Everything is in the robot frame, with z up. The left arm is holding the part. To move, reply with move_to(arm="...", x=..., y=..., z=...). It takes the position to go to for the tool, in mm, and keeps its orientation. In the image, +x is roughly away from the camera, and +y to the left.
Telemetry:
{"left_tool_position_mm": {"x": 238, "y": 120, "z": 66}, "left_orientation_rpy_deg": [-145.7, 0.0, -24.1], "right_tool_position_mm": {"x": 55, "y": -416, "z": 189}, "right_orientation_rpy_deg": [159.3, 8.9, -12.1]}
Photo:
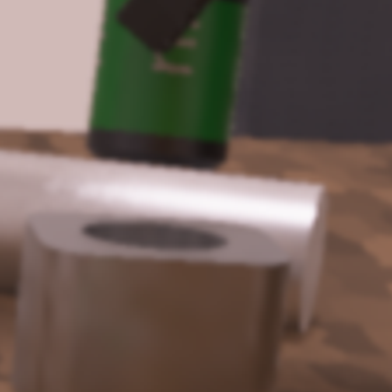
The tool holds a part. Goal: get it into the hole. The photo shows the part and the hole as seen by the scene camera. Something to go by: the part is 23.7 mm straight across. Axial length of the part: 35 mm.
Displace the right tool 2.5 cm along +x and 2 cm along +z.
move_to(arm="right", x=80, y=-416, z=209)
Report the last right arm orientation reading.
[159.3, 8.9, -12.1]
